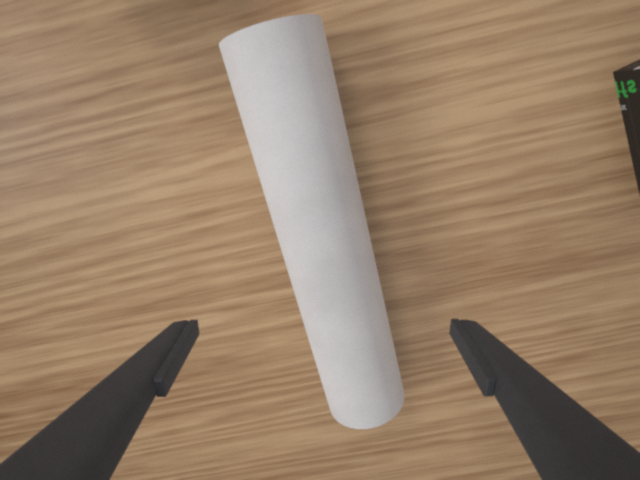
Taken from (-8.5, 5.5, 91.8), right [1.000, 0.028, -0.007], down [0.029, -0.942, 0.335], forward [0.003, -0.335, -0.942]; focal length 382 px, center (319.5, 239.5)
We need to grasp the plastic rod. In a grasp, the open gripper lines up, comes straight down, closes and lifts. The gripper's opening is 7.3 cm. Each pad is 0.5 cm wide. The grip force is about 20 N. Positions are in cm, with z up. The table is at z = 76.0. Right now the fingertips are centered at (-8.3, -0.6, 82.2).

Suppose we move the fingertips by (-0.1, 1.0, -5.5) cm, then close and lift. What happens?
It's held firmly, and lifts cleanly.

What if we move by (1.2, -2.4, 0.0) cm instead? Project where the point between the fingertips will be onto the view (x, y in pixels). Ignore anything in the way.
(361, 393)

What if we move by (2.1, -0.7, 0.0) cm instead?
(392, 349)

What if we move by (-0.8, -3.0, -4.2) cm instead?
(301, 334)
